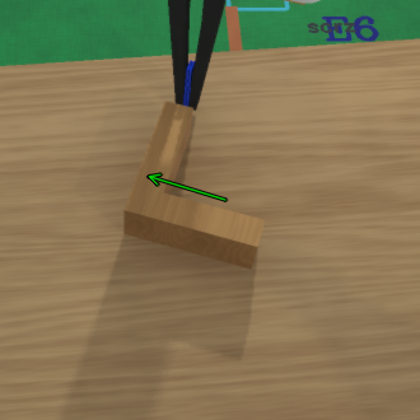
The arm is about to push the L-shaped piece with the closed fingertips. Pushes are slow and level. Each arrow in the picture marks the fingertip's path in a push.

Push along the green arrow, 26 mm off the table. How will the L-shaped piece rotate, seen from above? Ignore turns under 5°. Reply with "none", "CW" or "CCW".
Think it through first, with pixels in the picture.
The push goes from (225, 199) to (149, 176).
In the picture, it goes mostly left.
The center of mass is at (179, 195). Projected to the push's height, it's at (179, 186).
The push's line passes through the center of mass.
Pushing left, through the center of mass, slides it with almost no turn.
Answer: none
